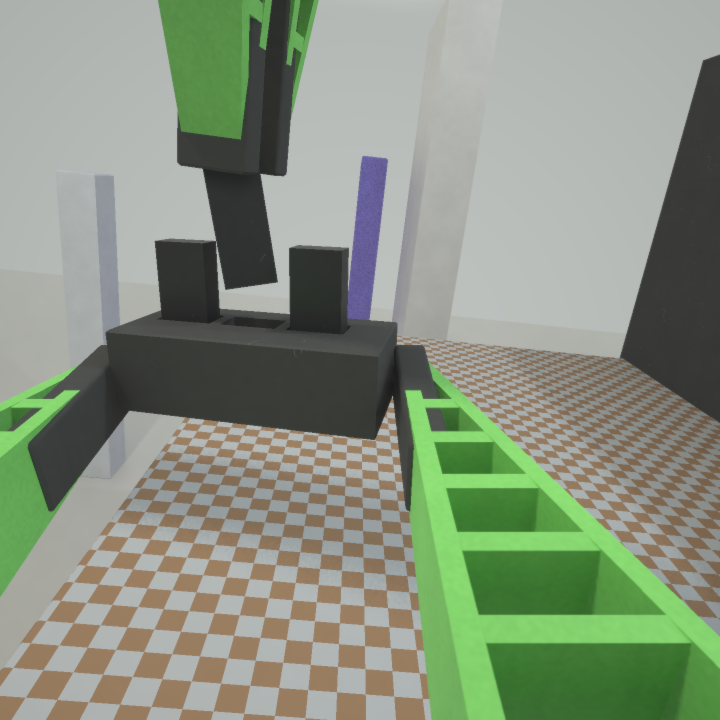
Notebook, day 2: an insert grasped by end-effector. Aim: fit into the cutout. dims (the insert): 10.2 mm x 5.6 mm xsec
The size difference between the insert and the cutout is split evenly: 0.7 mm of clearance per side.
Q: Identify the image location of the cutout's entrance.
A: (253, 322)
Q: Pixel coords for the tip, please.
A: (251, 284)
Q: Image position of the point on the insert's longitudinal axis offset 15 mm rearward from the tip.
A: (238, 207)
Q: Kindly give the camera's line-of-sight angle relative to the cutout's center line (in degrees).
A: 76
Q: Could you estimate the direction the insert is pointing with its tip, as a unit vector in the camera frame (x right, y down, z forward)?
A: [0.12, 0.96, 0.26]
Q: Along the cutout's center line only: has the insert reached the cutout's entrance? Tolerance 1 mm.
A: No
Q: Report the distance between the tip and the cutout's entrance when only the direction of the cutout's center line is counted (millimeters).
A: 7.6
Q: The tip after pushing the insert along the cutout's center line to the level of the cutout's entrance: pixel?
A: (252, 322)
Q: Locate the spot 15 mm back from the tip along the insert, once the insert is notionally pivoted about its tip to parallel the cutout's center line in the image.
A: (248, 206)
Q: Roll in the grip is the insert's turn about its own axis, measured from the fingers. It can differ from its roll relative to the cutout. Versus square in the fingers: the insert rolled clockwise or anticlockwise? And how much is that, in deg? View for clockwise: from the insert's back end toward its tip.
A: 25° anticlockwise
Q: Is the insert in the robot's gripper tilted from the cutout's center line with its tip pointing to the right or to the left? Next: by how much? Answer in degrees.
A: 8° right
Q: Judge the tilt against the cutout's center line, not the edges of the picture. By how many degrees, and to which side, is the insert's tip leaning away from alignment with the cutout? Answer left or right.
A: 8 degrees, right
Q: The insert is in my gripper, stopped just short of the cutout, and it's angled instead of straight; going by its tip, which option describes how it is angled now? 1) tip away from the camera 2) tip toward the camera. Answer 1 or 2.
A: 2
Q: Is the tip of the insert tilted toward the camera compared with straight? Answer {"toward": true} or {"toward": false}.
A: {"toward": true}
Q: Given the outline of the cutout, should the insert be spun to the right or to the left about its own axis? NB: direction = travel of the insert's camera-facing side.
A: Left
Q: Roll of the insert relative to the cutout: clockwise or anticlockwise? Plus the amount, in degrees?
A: 25° anticlockwise
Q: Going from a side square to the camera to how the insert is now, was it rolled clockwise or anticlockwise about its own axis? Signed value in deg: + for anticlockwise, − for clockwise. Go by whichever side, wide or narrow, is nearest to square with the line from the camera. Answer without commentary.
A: 0
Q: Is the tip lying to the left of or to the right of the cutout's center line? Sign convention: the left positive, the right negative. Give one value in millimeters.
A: 0.2
